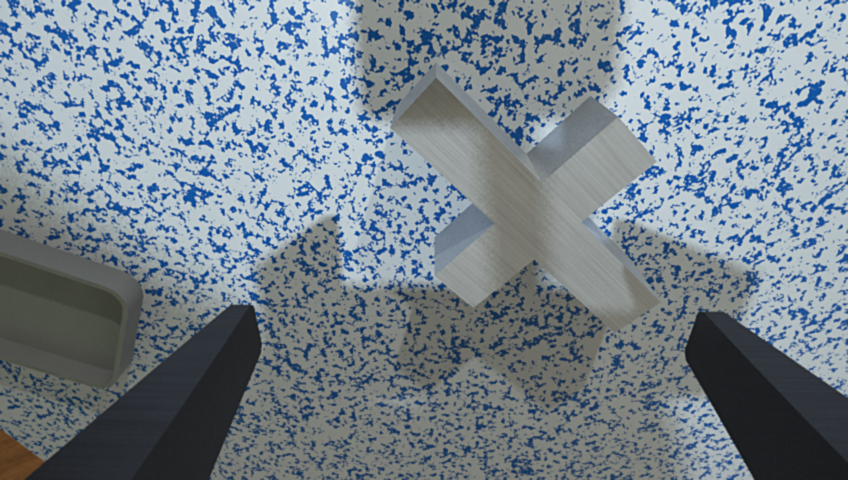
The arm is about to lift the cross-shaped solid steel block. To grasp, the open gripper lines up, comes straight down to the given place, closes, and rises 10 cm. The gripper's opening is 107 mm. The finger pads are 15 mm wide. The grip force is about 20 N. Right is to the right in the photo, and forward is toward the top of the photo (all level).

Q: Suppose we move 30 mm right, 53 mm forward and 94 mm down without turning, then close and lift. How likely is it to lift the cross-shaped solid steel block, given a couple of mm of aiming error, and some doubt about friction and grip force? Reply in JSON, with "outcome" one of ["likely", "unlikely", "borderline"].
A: {"outcome": "unlikely"}
